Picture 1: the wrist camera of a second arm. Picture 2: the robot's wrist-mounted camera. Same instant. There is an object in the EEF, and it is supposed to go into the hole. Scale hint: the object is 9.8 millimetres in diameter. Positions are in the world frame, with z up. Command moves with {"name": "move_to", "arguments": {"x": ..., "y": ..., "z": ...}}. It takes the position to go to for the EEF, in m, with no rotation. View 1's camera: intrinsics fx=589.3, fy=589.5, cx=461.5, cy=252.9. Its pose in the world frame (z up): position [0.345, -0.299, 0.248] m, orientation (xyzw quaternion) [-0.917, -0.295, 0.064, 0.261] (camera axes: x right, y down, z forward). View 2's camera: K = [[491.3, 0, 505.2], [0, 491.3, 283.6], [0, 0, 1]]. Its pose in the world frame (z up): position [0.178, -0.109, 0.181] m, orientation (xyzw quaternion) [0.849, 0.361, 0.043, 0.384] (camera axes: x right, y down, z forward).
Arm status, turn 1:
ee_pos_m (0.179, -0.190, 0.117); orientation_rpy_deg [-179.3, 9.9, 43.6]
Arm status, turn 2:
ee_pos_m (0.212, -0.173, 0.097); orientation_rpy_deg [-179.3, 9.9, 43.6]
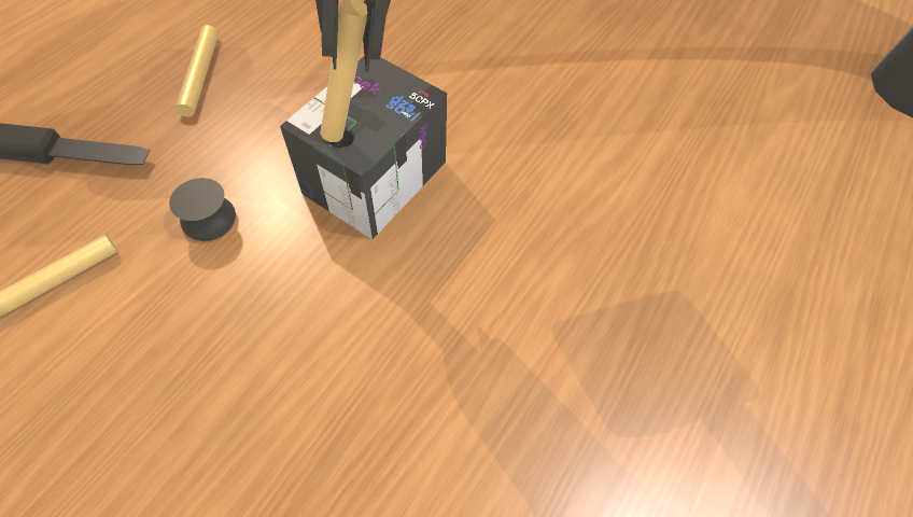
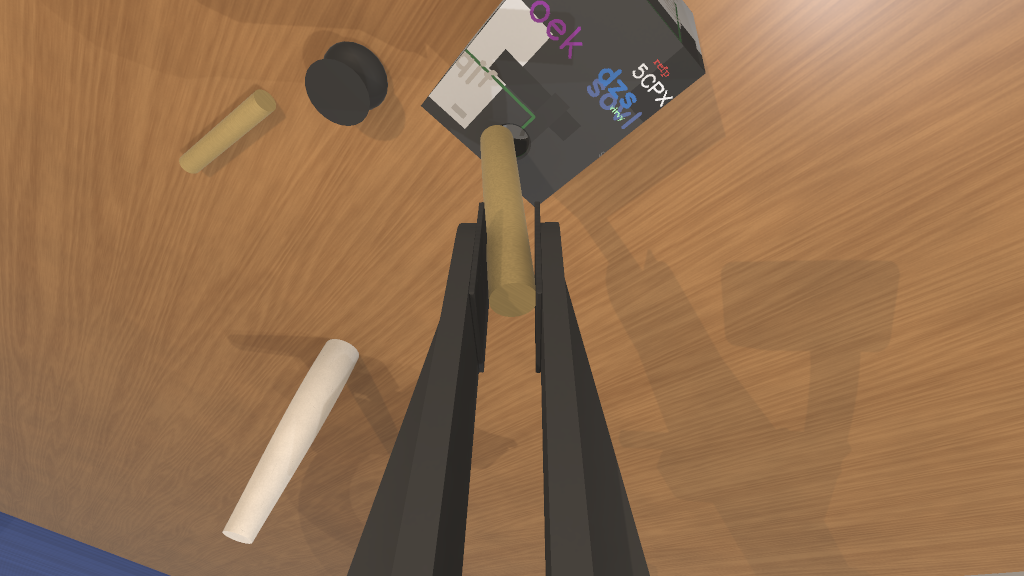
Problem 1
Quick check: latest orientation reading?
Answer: [-179.3, 9.9, 43.6]

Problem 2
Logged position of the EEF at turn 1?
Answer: (0.179, -0.190, 0.117)
